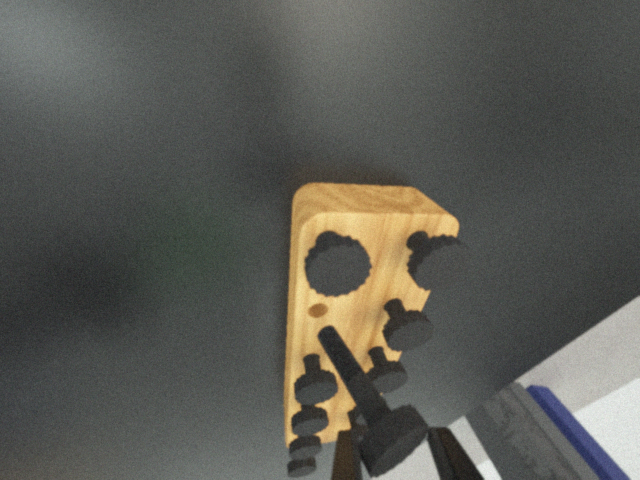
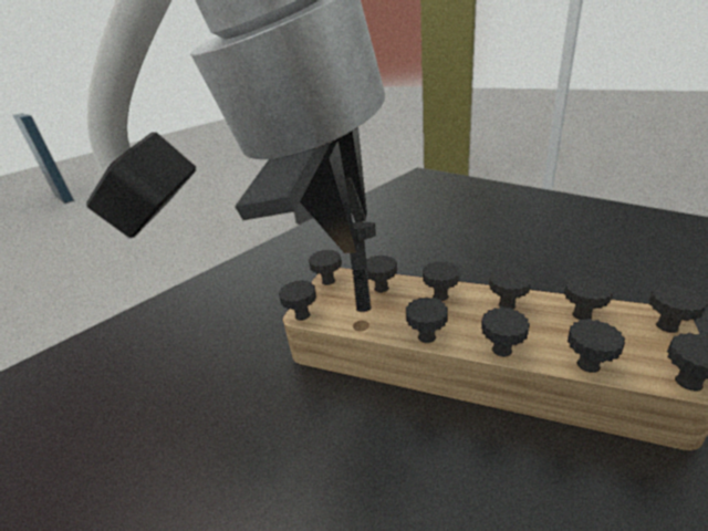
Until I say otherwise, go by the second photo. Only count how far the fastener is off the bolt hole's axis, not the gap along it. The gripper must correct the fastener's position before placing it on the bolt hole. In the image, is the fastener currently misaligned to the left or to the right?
To the right
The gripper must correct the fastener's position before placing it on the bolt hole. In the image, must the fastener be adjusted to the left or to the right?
To the left
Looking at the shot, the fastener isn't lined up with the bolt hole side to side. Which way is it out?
Right
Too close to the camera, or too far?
Too far.
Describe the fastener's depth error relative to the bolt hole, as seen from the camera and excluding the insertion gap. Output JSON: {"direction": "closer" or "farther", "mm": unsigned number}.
{"direction": "farther", "mm": 1}
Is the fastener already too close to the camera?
No
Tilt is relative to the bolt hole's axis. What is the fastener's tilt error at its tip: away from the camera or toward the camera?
The tip is off by 16° toward the camera.
